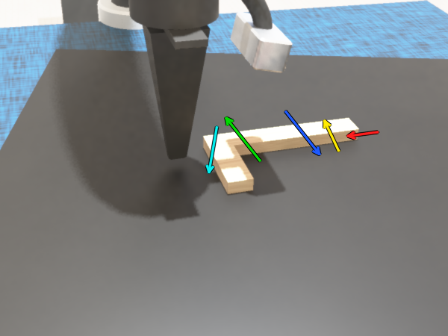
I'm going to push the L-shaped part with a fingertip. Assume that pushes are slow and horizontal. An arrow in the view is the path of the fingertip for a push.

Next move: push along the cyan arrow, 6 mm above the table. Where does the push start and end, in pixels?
From (216, 127) to (208, 172)

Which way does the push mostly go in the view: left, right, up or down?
down

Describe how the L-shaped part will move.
It slides, and turns counterclockwise by about 30° (seen from above).
